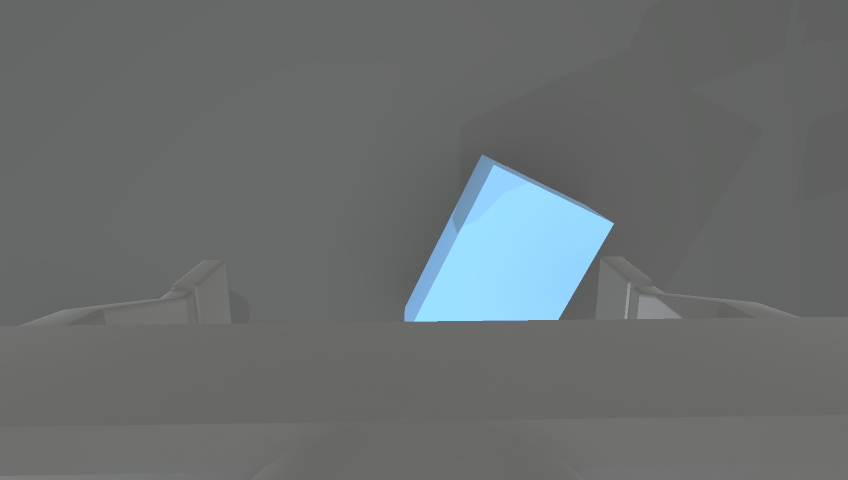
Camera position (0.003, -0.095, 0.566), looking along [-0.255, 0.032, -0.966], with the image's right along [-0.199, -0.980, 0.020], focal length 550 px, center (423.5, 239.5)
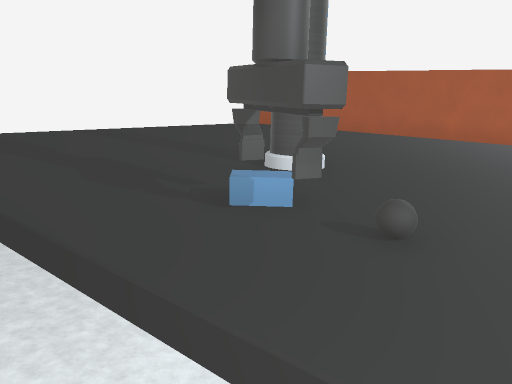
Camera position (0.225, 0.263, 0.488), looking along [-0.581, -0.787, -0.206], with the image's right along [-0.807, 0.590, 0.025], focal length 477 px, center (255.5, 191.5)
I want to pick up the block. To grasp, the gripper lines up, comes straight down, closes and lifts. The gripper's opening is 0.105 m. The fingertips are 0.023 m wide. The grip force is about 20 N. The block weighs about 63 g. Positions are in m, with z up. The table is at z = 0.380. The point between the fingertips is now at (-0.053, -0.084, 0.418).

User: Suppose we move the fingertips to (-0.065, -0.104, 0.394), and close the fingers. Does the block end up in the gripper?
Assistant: Yes

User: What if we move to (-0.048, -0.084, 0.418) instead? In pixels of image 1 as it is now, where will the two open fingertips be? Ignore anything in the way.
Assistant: (227, 286) and (596, 282)
